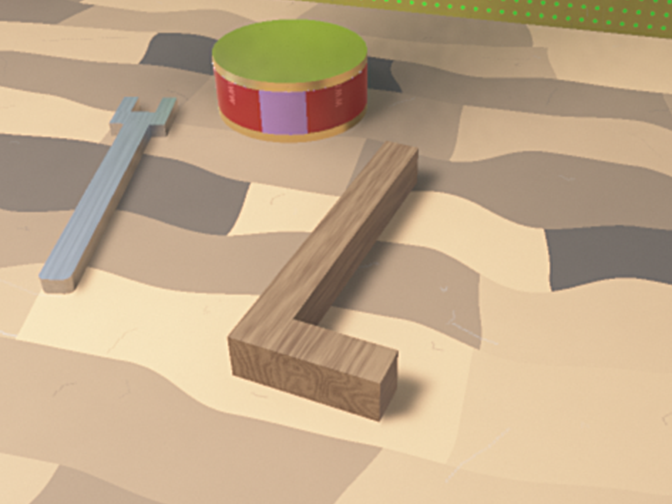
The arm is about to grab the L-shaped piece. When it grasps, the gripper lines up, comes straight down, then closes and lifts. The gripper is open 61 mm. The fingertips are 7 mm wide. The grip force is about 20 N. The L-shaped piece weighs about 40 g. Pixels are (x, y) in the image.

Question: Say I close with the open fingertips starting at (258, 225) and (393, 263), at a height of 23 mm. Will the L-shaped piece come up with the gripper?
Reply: No
